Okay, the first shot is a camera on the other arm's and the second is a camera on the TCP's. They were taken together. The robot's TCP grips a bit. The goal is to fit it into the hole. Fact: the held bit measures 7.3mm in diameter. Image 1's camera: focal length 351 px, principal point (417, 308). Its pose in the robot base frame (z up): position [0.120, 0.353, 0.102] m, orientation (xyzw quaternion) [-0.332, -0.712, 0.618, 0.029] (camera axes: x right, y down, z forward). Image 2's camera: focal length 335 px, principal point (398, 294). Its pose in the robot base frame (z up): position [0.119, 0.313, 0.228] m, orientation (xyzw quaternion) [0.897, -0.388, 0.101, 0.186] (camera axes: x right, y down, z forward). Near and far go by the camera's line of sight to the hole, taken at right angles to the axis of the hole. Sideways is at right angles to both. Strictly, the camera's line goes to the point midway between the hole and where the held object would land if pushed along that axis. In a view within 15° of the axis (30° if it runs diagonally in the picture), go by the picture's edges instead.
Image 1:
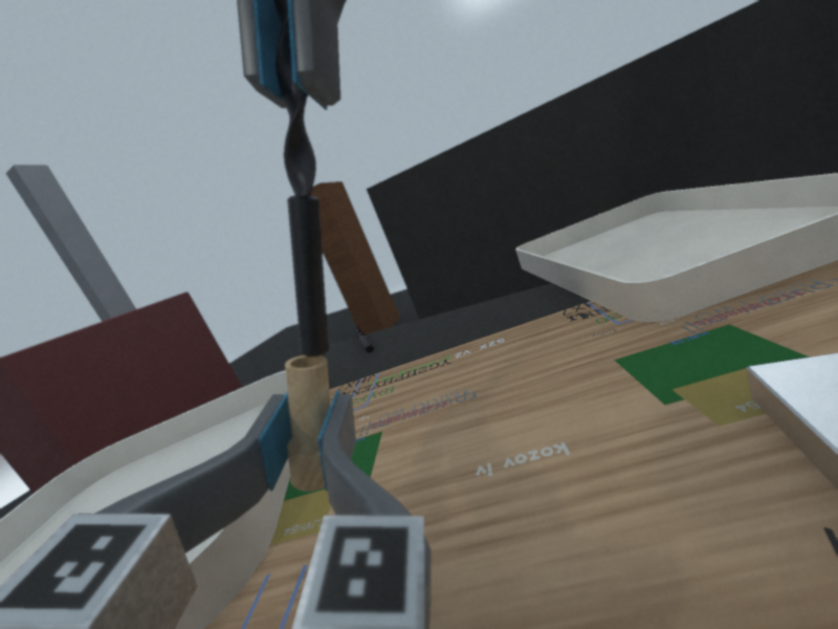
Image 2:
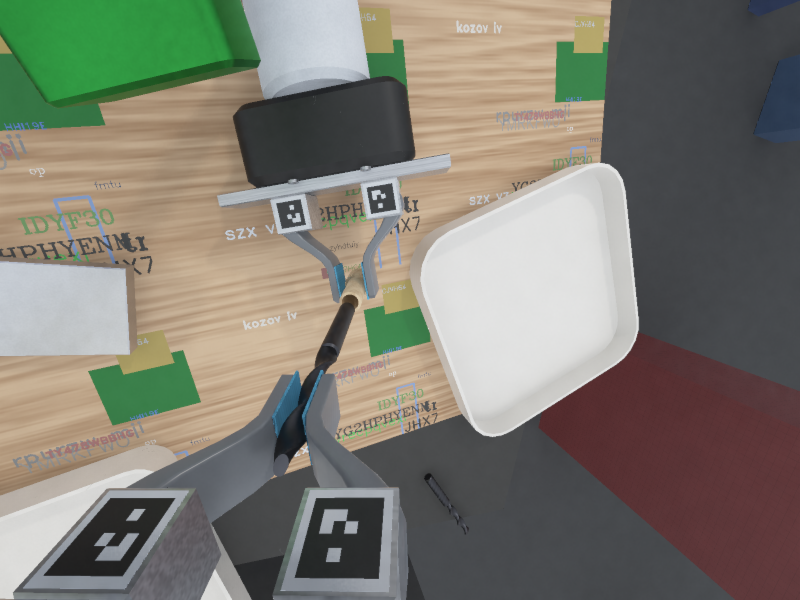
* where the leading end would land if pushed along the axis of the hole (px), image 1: (315, 358)
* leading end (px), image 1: (315, 353)
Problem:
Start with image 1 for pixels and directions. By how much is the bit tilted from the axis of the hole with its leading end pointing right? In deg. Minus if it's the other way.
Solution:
0
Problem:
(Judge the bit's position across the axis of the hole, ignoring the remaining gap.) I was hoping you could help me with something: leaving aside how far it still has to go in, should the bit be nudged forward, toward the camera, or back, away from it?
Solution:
forward
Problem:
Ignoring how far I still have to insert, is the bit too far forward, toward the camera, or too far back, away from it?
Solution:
It's too far back.
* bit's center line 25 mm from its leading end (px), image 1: (307, 258)
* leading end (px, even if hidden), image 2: (347, 308)
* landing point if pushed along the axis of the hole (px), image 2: (348, 307)
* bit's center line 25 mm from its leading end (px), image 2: (336, 333)
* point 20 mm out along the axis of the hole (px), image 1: (300, 285)
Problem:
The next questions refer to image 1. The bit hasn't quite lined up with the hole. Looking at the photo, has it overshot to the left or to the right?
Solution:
It has overshot to the right.
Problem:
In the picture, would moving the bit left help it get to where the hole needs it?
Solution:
Yes
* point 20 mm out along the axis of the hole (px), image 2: (342, 320)
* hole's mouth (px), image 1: (306, 362)
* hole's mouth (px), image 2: (350, 302)
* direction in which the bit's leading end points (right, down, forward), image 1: [0.01, 0.97, 0.23]
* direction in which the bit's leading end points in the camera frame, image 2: [0.03, -0.36, 0.93]
